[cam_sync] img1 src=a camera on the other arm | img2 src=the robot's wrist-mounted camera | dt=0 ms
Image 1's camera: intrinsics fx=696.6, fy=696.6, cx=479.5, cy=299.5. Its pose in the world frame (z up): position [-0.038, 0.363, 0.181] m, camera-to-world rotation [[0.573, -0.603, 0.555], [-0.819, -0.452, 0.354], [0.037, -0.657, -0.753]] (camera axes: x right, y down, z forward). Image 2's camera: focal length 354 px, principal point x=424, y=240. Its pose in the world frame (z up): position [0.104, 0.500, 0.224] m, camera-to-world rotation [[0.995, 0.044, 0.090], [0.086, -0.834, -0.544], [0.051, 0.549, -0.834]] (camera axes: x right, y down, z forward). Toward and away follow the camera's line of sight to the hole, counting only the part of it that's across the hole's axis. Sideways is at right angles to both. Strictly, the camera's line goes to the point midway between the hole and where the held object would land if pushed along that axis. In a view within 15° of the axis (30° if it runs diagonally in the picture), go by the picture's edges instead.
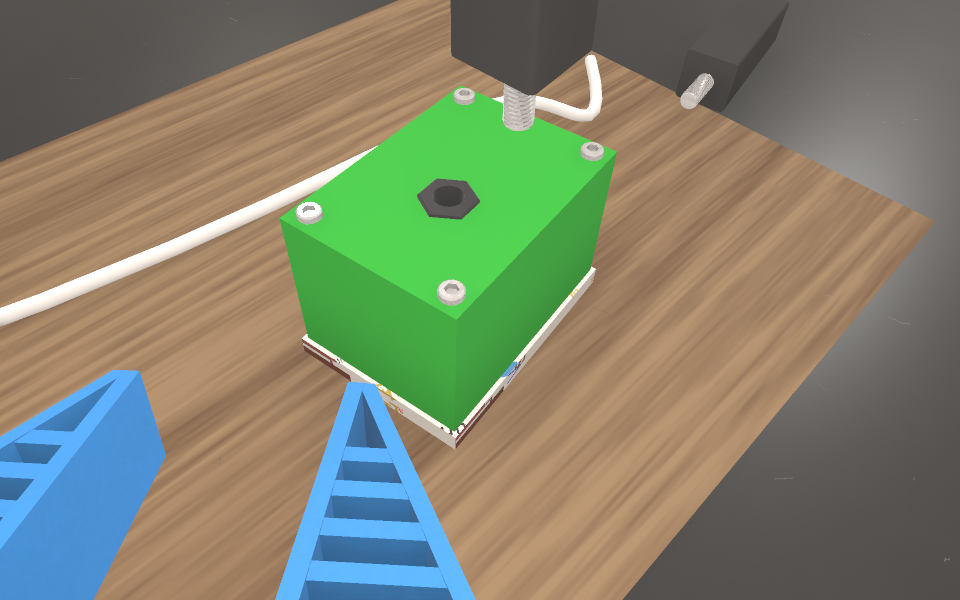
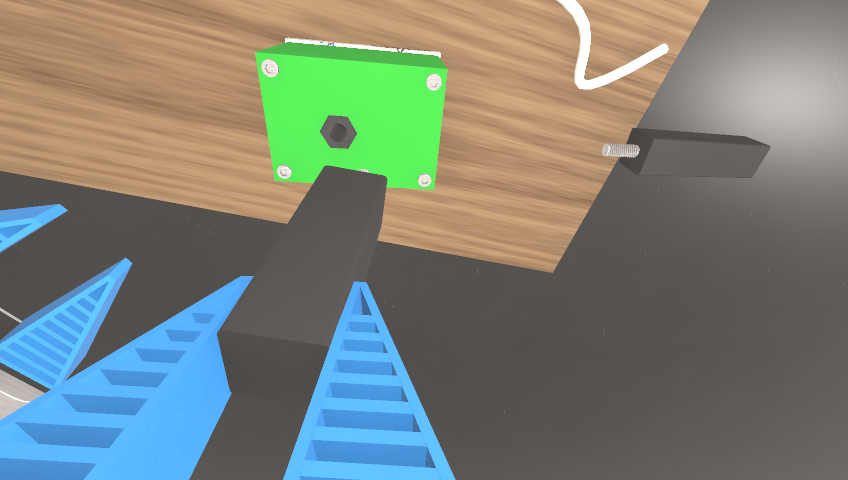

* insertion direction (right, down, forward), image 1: [-0.04, 0.66, 0.75]
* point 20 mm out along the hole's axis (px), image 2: x=331, y=147
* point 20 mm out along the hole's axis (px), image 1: x=448, y=133
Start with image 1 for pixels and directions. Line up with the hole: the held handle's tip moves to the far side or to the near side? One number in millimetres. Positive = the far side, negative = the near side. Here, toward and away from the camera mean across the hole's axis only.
-5
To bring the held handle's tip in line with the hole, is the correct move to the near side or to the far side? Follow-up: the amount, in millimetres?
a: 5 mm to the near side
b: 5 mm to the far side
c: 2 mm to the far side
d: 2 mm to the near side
a
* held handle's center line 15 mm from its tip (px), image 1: x=521, y=70
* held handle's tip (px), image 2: x=363, y=177
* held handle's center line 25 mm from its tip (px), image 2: x=351, y=204
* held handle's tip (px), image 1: x=518, y=121
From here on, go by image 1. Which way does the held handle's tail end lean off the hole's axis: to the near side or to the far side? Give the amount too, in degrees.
5° to the near side
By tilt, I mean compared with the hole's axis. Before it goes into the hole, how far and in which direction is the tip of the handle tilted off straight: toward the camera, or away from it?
5° away from the camera
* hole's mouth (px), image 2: x=338, y=133
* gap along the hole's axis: 21 mm
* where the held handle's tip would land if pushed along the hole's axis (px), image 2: x=367, y=159
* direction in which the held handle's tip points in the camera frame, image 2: [0.04, -0.56, 0.83]
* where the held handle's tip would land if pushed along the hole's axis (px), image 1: x=512, y=188
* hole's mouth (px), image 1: x=448, y=196
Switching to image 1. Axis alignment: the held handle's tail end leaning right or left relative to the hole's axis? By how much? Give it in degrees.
2° left
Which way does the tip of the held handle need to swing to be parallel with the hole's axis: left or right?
left
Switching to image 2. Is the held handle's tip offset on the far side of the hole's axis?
yes
